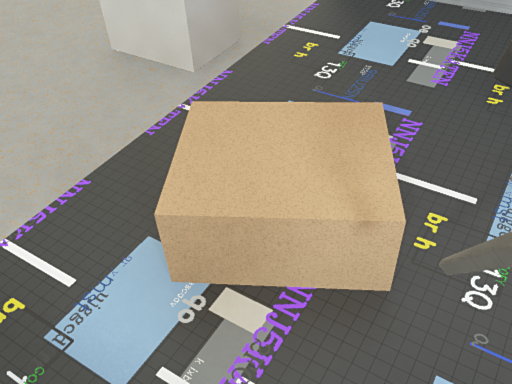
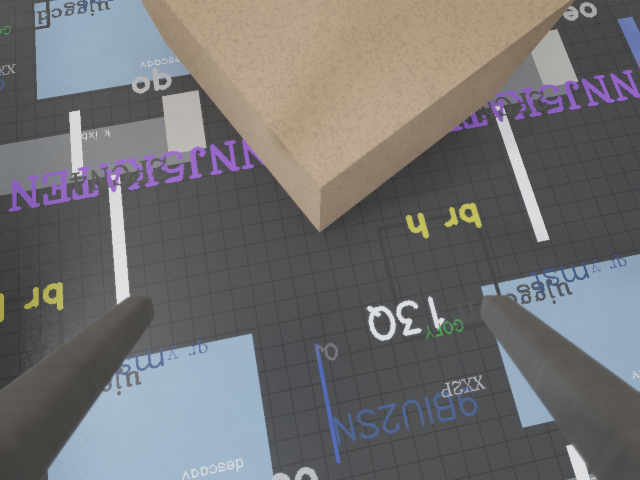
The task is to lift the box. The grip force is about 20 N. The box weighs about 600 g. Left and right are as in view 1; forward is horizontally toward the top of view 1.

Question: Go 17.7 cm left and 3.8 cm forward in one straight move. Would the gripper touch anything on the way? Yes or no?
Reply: No
